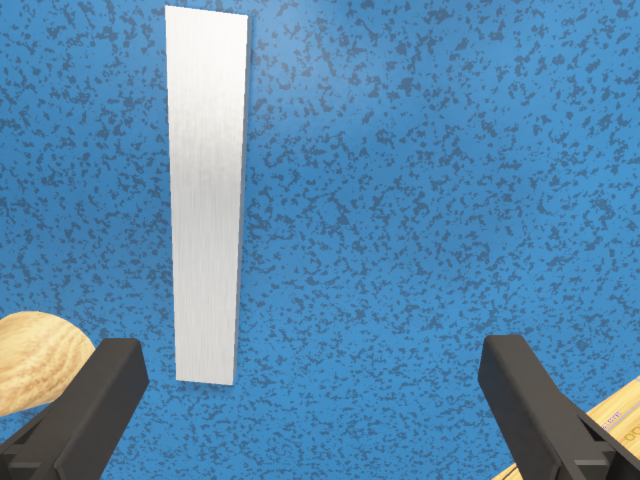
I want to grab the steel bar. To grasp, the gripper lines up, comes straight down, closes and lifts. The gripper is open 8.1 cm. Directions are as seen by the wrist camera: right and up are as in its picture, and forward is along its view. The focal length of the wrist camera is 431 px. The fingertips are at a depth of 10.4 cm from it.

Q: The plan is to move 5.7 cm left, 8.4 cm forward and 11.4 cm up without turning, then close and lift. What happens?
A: It swings in the fingers, since they grip too far from its center of mass.

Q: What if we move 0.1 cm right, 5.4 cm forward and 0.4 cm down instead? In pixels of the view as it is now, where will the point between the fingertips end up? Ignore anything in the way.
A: [317, 330]

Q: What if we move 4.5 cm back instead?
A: [305, 449]
